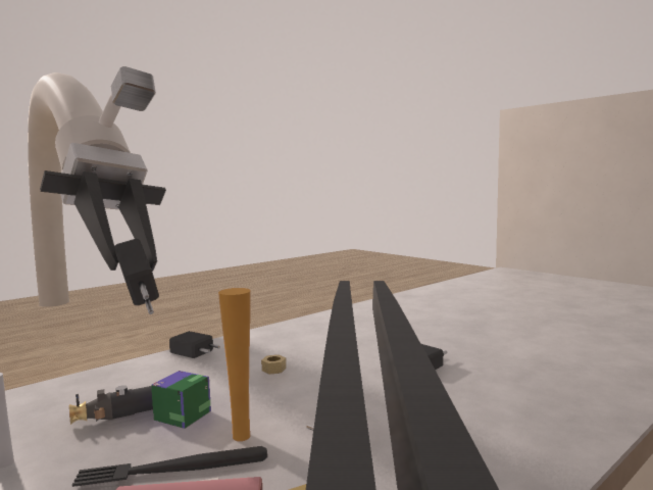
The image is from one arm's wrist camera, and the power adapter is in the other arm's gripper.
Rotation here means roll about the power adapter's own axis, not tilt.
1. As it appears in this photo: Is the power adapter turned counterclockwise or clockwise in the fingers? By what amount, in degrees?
Counterclockwise, 28 degrees
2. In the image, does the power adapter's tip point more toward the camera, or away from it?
Toward
